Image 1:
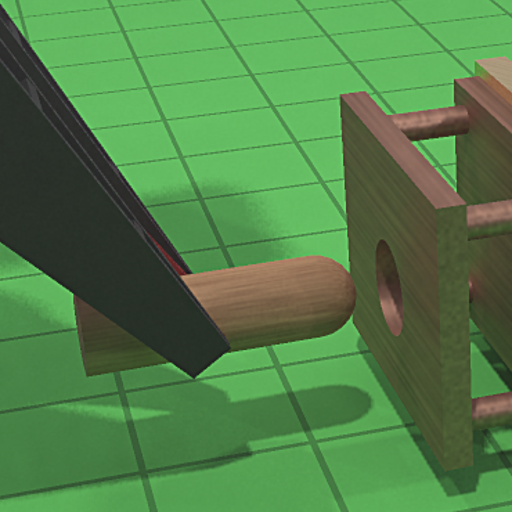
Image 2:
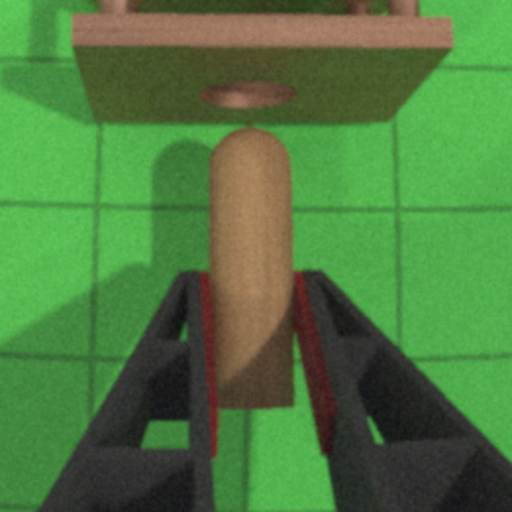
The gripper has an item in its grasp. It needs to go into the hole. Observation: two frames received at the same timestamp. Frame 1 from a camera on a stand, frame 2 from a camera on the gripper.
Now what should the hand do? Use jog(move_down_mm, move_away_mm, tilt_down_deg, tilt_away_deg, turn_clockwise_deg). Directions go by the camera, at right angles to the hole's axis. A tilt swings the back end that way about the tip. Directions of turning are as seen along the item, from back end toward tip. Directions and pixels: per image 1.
jog(0.5, 0.3, 0, 0, 0)
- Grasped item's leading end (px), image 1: [354, 289]
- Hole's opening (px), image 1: [388, 287]
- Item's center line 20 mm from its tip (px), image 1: [231, 310]
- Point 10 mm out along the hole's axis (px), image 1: [328, 297]
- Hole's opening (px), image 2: [248, 94]
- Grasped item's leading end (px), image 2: [249, 128]
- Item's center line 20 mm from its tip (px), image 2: [251, 254]
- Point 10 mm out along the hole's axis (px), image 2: [249, 155]
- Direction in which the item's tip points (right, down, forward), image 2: [0.01, -0.96, 0.29]
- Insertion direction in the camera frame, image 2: [0.01, -0.96, 0.29]
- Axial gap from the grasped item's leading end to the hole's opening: 6 mm
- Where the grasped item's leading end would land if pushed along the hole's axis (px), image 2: [248, 93]
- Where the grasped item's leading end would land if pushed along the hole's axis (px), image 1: [388, 284]
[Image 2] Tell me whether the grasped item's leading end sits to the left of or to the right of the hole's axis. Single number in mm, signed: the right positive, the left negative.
0
